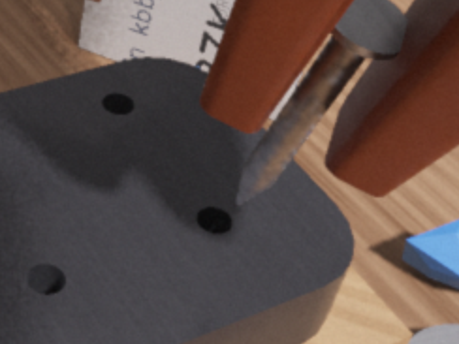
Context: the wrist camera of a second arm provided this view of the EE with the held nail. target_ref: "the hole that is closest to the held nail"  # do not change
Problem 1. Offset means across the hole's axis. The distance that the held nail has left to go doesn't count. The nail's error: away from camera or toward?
Toward the camera.
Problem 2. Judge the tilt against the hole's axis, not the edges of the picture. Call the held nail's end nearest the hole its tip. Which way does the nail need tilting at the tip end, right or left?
Right
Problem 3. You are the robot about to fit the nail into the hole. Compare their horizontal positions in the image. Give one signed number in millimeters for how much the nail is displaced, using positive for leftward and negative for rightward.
-2 mm
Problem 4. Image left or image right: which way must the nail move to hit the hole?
Image left
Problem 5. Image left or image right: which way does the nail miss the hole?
Image right
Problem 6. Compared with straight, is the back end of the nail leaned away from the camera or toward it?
Toward the camera
